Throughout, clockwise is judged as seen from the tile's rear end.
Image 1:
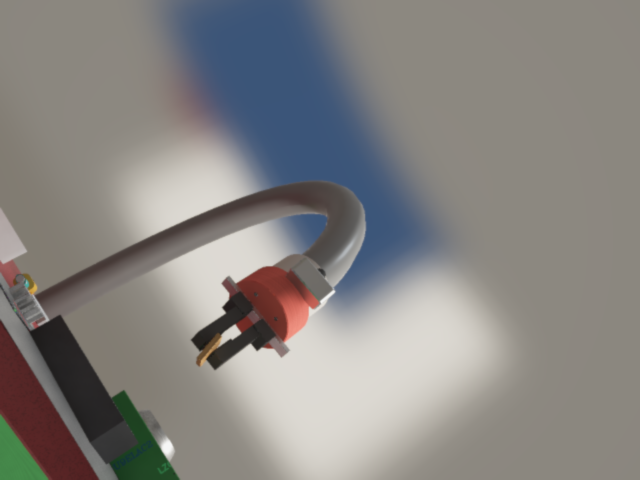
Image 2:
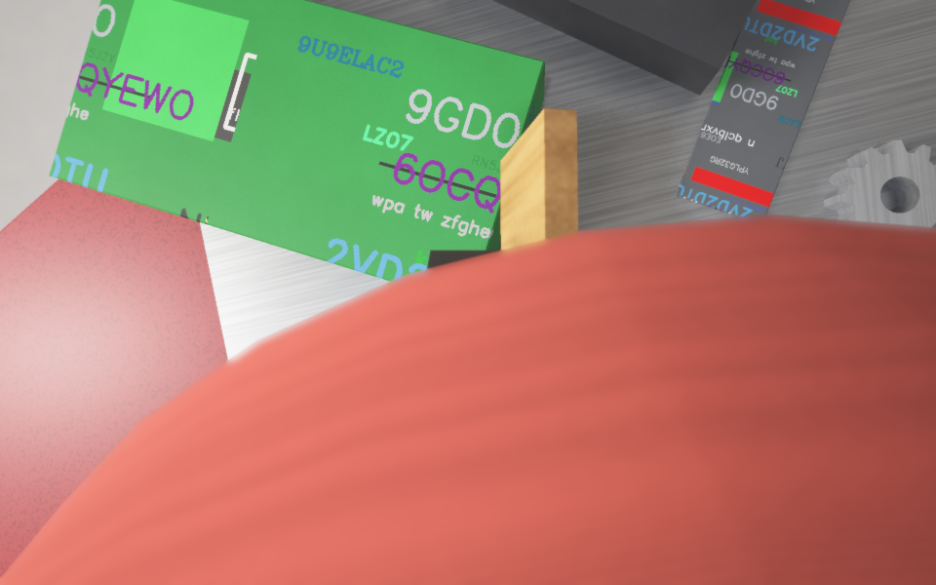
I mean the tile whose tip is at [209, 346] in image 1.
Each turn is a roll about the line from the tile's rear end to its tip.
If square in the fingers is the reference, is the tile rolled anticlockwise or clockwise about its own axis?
Clockwise

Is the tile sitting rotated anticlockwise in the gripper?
No
